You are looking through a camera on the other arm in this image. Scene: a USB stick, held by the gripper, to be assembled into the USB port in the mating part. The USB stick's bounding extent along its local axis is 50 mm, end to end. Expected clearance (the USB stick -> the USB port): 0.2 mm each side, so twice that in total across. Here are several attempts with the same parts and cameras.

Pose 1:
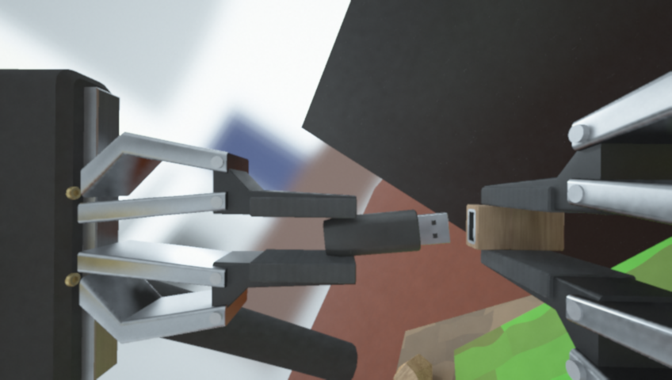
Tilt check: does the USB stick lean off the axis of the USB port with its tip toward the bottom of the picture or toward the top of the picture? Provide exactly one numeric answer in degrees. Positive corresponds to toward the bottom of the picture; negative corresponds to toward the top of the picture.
-6
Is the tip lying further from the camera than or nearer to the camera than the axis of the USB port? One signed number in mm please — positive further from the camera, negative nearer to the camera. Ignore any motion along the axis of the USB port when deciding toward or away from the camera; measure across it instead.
-4.9
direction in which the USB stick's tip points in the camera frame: [0.99, -0.10, -0.11]

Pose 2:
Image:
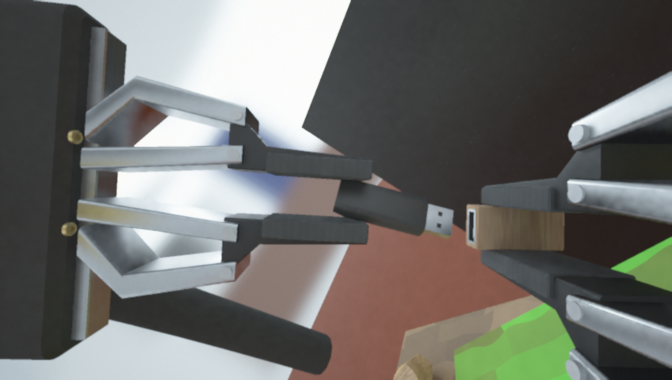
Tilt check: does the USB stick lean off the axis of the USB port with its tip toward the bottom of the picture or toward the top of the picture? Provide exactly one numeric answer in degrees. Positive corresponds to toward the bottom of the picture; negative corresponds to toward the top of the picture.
14
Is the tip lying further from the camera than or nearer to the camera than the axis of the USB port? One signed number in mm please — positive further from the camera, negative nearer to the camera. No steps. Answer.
1.5
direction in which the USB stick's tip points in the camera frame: [0.97, 0.25, -0.01]

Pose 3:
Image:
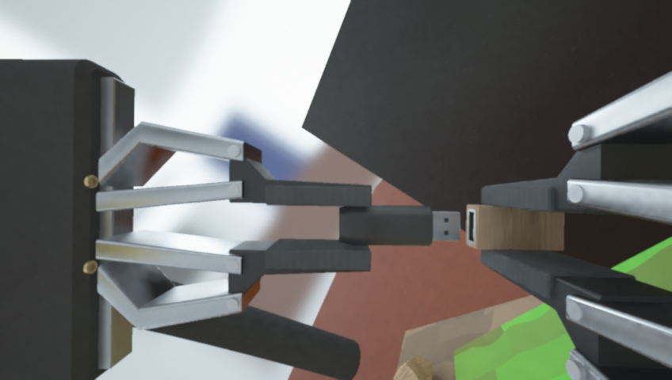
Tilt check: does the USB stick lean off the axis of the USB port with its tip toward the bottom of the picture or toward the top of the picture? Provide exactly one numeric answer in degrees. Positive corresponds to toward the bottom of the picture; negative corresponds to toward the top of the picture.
0
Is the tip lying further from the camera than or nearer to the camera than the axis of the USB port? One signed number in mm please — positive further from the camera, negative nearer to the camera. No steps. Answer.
0.0
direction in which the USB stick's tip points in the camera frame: [1.00, 0.01, -0.01]

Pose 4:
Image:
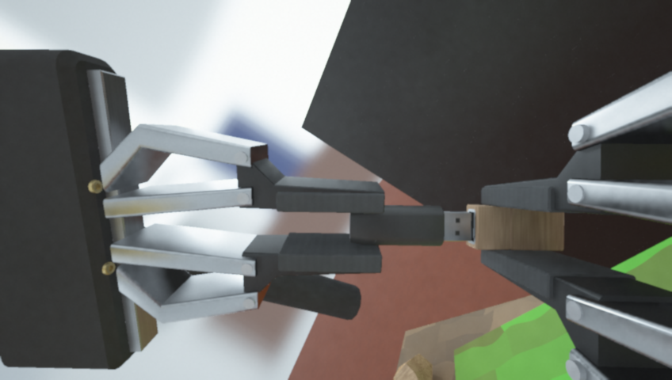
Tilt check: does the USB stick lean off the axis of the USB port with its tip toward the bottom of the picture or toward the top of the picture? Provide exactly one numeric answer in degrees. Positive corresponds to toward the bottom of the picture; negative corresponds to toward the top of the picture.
0
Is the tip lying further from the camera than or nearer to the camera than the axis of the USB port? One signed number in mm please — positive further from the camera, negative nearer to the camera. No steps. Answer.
-0.2
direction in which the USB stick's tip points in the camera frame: [1.00, 0.01, -0.01]

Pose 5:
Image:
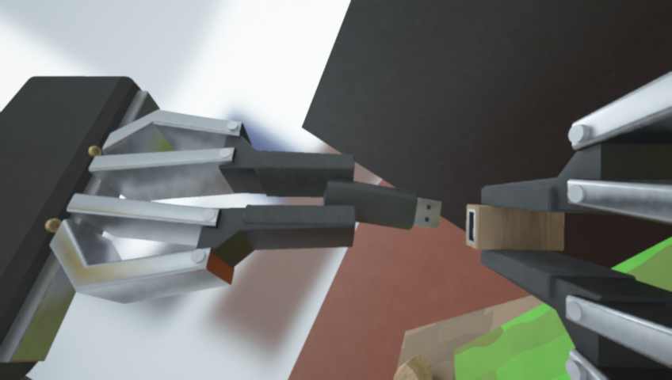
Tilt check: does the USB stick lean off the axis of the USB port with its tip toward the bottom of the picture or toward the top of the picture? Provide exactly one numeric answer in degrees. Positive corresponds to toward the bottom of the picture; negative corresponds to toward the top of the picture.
8
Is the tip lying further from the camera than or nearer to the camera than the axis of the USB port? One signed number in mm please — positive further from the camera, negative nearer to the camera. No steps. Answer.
3.4
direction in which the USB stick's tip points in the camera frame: [0.98, 0.16, 0.12]
